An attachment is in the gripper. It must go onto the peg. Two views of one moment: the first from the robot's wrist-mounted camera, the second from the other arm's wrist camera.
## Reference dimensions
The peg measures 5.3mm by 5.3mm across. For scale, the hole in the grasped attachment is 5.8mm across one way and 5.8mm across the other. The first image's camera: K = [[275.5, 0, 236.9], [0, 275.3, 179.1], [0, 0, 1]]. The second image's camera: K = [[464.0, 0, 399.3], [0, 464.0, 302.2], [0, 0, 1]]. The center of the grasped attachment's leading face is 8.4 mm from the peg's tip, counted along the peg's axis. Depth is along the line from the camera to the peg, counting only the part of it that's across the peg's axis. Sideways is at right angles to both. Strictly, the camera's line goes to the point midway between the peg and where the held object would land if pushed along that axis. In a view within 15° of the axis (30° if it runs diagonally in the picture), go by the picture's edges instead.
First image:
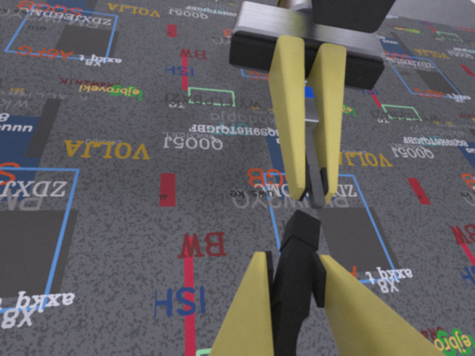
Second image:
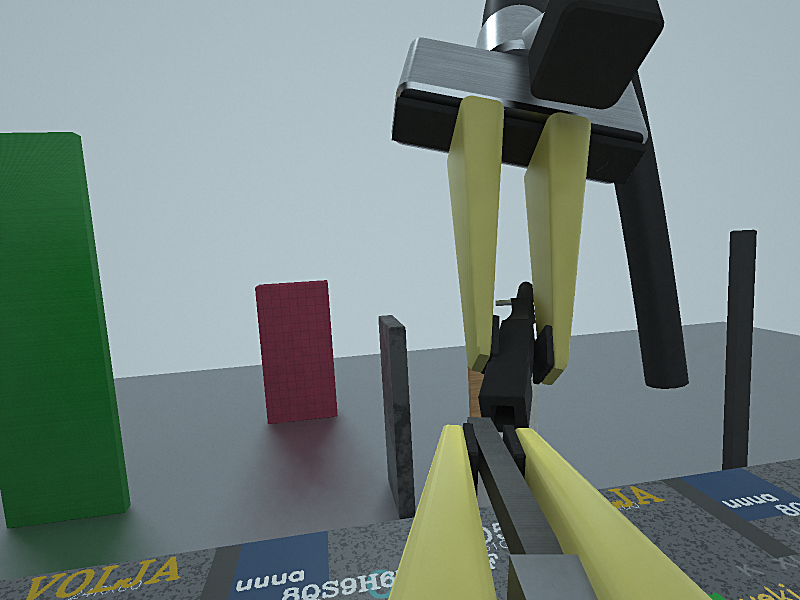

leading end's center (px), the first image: (302, 223)
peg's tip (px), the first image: (318, 207)
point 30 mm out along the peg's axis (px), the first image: (330, 273)
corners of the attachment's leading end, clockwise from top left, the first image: (297, 208), (321, 220), (308, 237), (285, 225)
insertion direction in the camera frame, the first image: [0.02, -0.80, 0.60]
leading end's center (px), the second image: (503, 414)
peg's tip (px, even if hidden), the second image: (477, 426)
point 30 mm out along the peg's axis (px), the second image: (458, 385)
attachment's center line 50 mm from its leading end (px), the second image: (520, 325)
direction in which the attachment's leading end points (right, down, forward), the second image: [-0.31, 0.42, -0.86]
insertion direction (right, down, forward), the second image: [0.02, 0.15, -0.99]
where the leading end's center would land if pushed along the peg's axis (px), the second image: (511, 428)
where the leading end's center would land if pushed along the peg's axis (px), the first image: (300, 206)

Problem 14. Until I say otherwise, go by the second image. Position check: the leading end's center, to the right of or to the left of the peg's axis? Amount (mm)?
right, 6.9 mm

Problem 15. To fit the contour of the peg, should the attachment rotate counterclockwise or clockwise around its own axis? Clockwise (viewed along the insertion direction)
counterclockwise

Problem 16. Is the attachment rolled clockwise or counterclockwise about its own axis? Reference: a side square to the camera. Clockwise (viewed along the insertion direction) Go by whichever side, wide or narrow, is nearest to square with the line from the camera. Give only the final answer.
clockwise

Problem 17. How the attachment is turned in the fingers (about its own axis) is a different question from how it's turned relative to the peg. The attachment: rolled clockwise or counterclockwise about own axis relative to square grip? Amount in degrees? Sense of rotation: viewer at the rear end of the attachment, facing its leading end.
clockwise, 22 degrees

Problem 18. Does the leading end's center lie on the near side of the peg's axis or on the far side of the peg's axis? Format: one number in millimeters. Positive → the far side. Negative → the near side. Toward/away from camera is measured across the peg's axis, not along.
4.5

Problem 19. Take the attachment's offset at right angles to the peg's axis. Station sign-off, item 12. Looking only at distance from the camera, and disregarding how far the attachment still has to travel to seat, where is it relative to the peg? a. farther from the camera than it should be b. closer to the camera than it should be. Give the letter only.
a

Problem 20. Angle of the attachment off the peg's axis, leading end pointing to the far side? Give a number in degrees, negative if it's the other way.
6

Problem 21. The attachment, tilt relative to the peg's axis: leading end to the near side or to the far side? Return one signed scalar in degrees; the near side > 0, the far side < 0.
-6

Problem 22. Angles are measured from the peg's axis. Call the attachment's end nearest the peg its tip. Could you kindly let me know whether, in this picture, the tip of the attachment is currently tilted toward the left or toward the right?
The tip is tilted toward the left.

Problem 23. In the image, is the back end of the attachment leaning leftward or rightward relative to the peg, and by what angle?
Rightward, 25°

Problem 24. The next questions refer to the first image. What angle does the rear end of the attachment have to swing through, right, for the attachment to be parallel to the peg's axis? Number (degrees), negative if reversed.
10

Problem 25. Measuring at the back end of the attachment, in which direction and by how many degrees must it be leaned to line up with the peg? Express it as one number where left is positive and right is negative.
-10°
